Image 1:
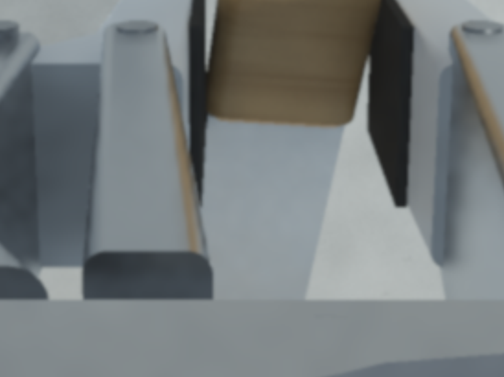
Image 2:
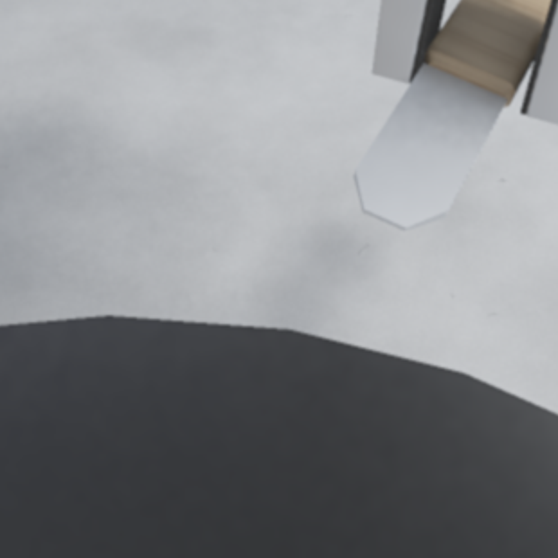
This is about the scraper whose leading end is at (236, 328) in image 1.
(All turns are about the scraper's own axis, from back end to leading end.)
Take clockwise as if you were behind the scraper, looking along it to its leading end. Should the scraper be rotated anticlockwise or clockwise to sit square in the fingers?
Clockwise

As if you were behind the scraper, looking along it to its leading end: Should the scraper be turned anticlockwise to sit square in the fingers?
No
